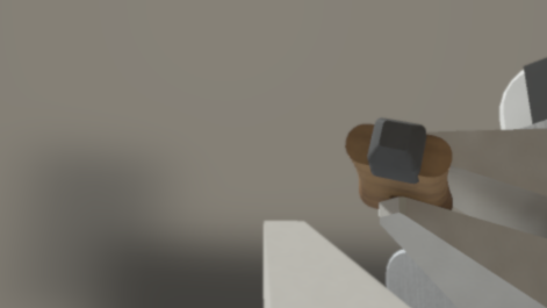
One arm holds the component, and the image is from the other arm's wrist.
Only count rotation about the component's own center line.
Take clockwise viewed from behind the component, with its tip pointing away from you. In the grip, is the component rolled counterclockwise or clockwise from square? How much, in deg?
13° counterclockwise
